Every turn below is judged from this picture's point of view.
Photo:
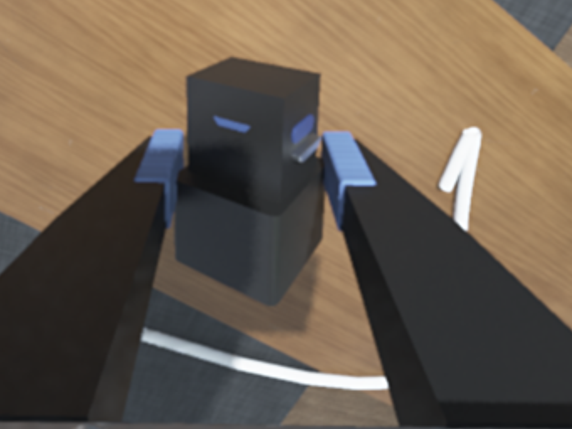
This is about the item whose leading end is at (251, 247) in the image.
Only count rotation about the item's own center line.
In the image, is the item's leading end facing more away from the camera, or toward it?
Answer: Away
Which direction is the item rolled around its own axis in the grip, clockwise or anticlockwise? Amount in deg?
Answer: 32° clockwise
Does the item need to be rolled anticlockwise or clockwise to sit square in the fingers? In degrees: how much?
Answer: 32° anticlockwise
